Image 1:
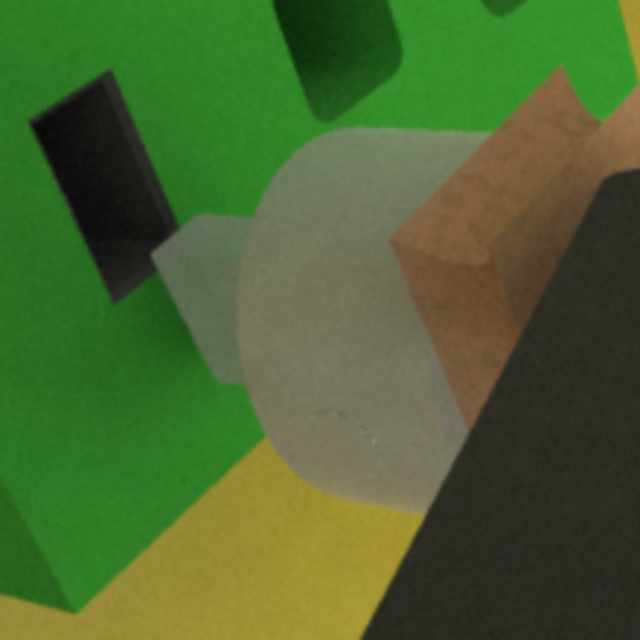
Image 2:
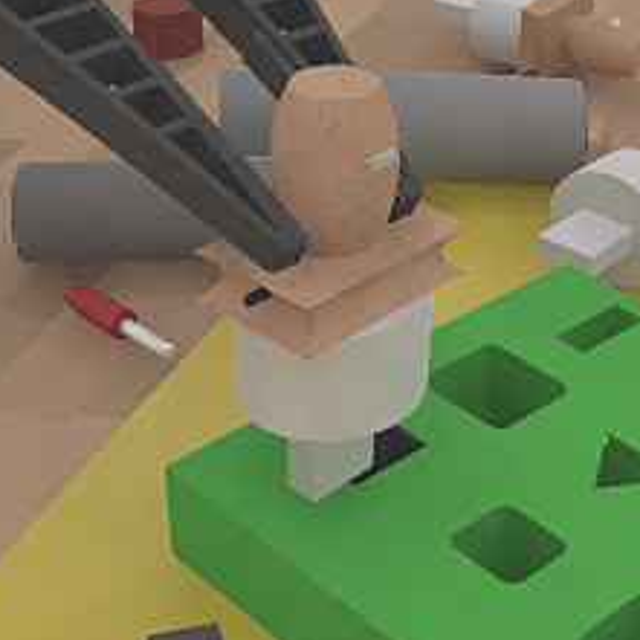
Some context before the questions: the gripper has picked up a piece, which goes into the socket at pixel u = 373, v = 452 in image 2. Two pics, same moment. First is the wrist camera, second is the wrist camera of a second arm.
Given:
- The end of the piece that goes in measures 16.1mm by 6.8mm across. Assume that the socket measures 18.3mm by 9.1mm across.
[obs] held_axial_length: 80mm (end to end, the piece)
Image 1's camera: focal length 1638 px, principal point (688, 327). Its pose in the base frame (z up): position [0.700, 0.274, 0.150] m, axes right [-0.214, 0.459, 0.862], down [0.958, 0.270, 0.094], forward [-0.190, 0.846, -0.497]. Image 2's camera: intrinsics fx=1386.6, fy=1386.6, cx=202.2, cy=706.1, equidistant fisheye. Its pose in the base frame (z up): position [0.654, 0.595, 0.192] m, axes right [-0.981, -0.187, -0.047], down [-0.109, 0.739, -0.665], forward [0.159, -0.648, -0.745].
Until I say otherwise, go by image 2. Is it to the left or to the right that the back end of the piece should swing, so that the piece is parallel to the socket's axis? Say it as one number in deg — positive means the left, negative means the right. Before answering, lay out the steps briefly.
Tip at (330, 476)
50 mm back along its center line: (334, 247)
If it were straight, that would be at (334, 247)
The difference has a component of 0.0 px to the left
At about 5.97 px/mm, that's 0.0 / 5.97 = 0.0 mm
Its back end leans asin(0.0 / 50) = 0° that way
Final answer: 0
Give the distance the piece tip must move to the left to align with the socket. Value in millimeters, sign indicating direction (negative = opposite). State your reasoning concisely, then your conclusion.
Tip at (330, 476), socket at (373, 452)
Gap along the axis ≈ 2.7 mm
Pushed straight in, it lands at (330, 487)
Its miss has a component of 42.0 px to the left
Scale that way ≈ 5.14 px/mm
Offset = 42.0 / 5.14 = 8.2 mm
Final answer: -8.2
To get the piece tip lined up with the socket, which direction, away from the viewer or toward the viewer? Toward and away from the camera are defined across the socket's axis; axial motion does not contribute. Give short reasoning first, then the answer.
Image 2: tip at (330, 476), socket at (373, 452)
Image 1: tip at (204, 298), socket at (112, 188)
Let g be the gap along the axis, d the offset away from image 2's camera, and s the offset to the right in image 2
s ≈ -8.2 mm
In image 2 it looks -5.1 mm out along the axis: 0.79 g + 0.61 d + 0.01 s = -5.1
In image 1 it looks 9.2 mm out along the axis: 0.65 g - 0.75 d + 0.15 s = 9.2
Solving: g = 2.6 mm, d = -11.6 mm
Final answer: away
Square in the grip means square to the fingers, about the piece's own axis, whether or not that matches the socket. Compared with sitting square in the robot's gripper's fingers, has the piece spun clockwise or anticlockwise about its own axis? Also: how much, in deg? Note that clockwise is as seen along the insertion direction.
anticlockwise, 4 degrees
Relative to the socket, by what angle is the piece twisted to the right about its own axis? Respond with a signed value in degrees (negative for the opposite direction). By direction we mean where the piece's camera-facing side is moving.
+4
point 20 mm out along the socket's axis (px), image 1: (265, 199)
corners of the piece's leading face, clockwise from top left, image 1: (150, 254), (193, 217), (253, 338), (213, 377)
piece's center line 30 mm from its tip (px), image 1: (438, 325)
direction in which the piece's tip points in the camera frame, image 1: [-0.86, -0.09, 0.50]
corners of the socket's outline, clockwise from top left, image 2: (323, 460), (390, 423), (422, 444), (355, 482)
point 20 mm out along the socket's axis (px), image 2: (377, 368)
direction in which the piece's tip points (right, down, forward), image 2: [0.05, 0.67, 0.75]
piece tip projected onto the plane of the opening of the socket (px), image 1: (185, 295)
